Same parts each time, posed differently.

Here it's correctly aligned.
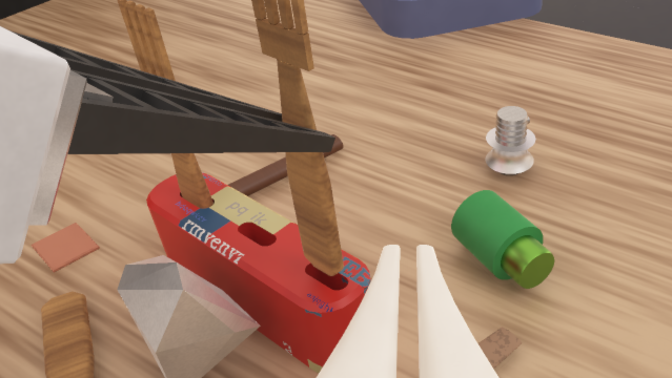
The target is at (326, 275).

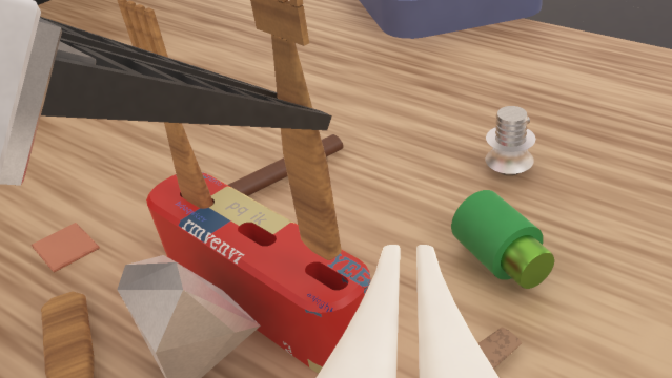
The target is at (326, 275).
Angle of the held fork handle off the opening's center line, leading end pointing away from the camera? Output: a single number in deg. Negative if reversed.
0
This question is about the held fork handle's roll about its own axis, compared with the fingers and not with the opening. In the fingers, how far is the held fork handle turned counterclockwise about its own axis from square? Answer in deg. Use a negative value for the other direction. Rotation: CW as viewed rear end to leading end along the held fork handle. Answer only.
0
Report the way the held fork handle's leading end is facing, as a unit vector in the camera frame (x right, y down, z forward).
[0.04, 0.77, 0.63]

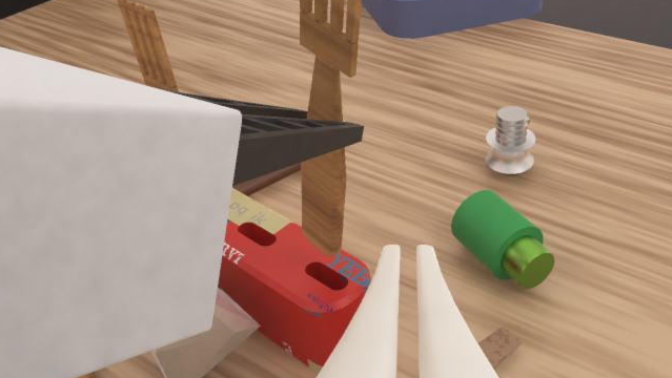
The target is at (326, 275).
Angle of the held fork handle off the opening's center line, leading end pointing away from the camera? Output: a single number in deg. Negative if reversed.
11
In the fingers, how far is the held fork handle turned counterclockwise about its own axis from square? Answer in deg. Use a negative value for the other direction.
-12
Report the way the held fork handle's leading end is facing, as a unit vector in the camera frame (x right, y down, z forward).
[-0.13, 0.66, 0.74]

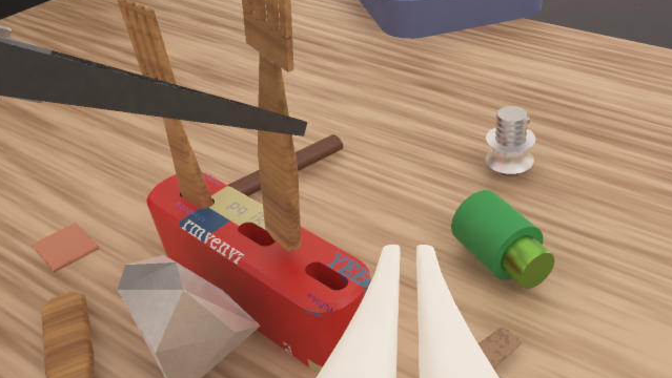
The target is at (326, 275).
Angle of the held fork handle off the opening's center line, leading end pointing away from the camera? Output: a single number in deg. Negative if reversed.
8
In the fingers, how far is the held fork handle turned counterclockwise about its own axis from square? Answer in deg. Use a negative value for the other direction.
-4
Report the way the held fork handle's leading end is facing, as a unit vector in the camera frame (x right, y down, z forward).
[-0.10, 0.70, 0.71]

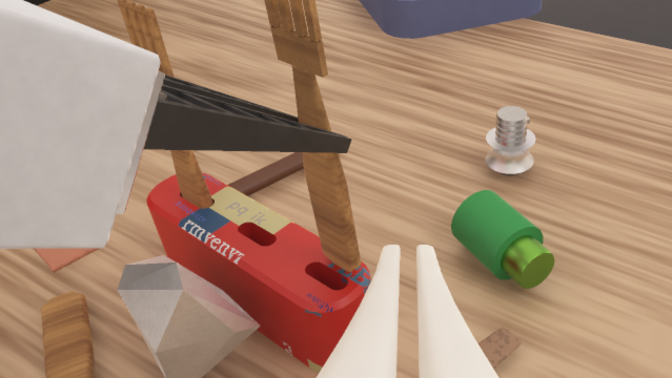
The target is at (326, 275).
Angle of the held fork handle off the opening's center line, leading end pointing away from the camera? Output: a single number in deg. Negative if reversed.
1
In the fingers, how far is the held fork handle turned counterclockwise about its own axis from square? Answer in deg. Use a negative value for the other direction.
-3
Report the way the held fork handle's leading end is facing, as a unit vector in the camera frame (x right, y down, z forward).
[0.07, 0.76, 0.65]

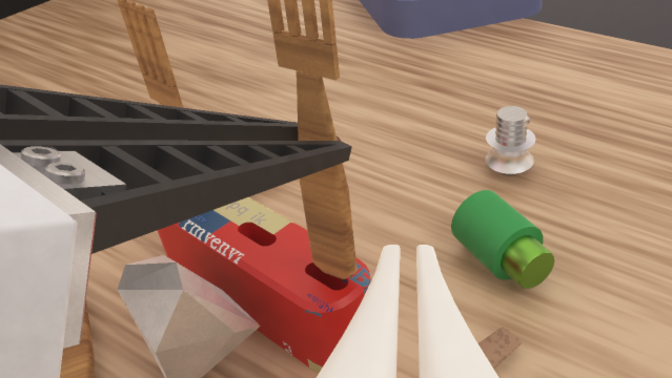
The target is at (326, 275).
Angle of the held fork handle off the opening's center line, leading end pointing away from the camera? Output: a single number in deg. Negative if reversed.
2
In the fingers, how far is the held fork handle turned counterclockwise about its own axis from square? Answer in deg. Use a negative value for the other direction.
13
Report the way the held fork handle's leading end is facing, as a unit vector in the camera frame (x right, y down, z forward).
[0.01, 0.76, 0.65]

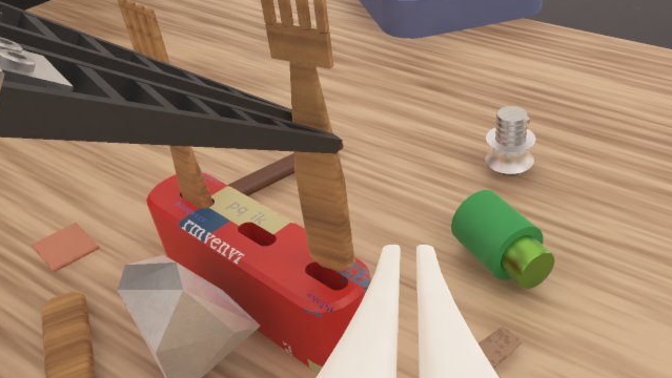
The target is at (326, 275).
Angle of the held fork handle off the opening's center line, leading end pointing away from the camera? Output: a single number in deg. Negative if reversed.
1
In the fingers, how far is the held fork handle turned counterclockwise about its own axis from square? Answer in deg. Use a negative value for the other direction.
27
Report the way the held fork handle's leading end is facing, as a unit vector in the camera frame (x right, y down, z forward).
[0.02, 0.77, 0.64]

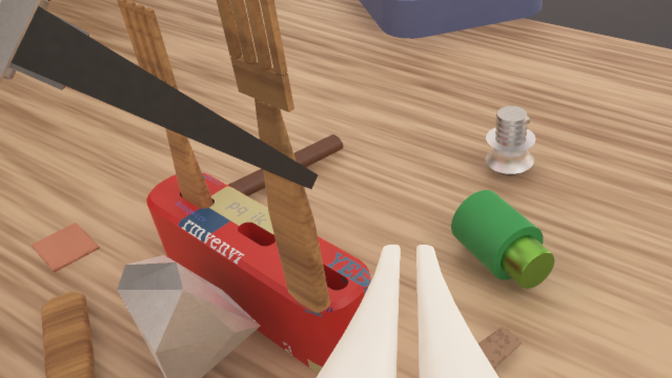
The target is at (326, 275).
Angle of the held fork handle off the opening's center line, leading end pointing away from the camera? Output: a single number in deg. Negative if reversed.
1
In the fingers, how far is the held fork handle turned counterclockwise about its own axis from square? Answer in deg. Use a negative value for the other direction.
2
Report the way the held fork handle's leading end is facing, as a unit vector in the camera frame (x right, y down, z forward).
[0.04, 0.77, 0.64]
